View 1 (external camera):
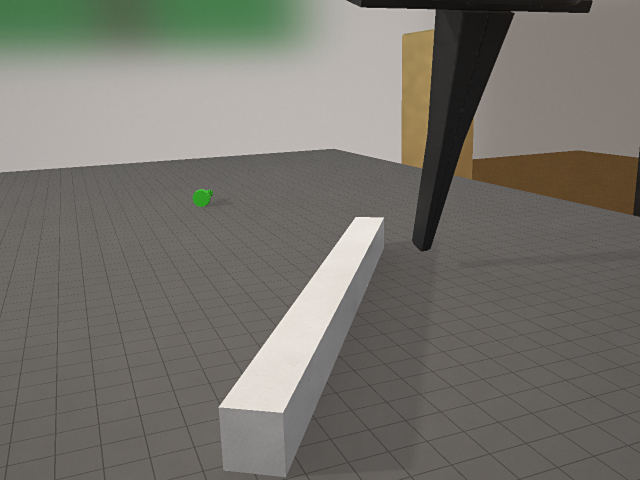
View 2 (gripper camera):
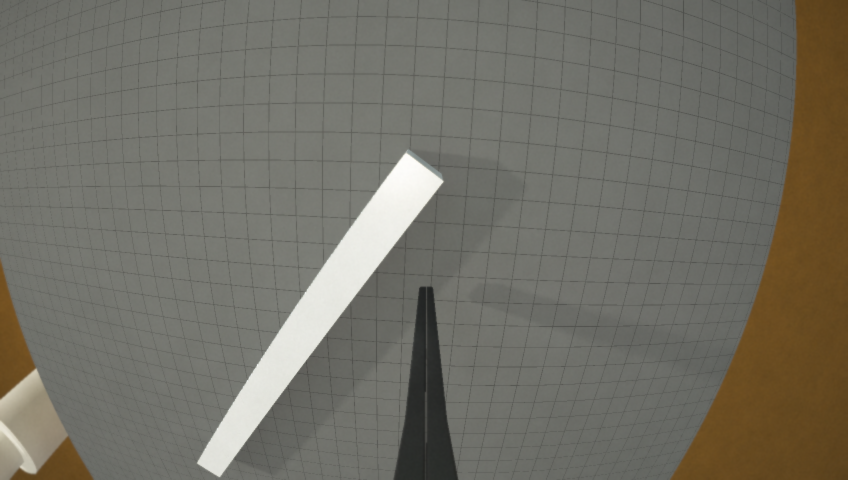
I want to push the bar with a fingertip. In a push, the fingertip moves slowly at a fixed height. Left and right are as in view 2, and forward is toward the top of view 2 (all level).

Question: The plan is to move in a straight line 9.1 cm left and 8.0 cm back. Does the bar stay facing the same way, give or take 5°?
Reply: Yes.

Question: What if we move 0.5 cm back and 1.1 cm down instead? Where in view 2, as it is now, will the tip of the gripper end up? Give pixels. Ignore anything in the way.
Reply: (426, 292)

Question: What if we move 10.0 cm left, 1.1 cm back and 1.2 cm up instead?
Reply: (206, 320)

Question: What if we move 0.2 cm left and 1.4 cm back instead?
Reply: (422, 321)
